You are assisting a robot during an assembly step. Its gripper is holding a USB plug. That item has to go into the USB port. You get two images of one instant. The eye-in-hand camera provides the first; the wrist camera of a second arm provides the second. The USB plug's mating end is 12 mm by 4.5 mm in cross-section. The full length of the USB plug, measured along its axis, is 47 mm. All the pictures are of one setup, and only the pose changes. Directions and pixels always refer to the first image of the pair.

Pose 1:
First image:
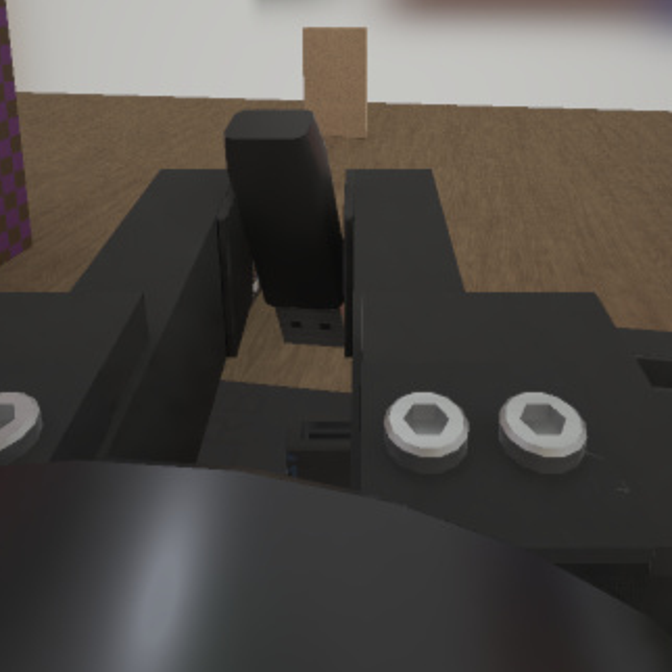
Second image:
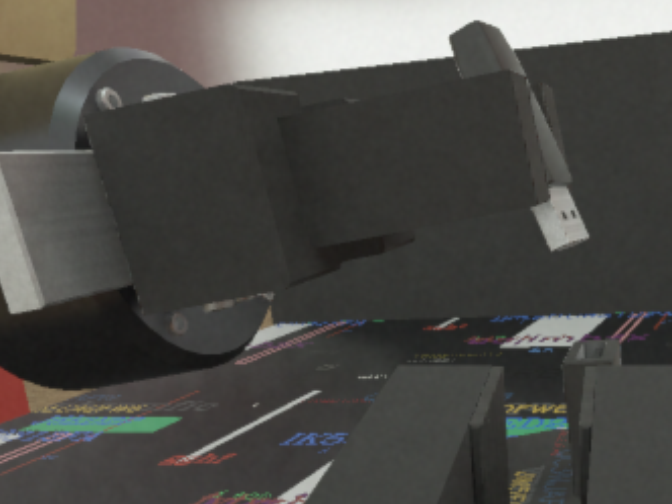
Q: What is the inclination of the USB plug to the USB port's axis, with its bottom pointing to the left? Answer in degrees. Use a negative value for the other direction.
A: -8
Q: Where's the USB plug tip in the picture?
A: [318, 336]

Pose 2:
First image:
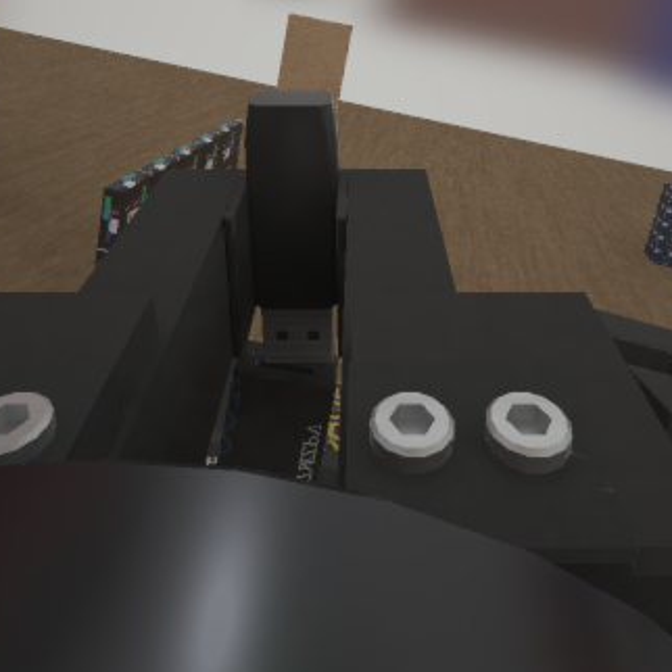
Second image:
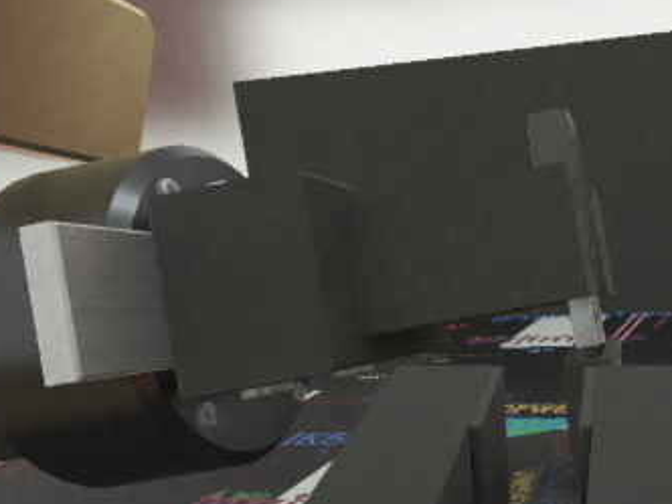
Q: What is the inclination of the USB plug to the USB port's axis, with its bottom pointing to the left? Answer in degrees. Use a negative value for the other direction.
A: -11
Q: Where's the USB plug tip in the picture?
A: [299, 355]
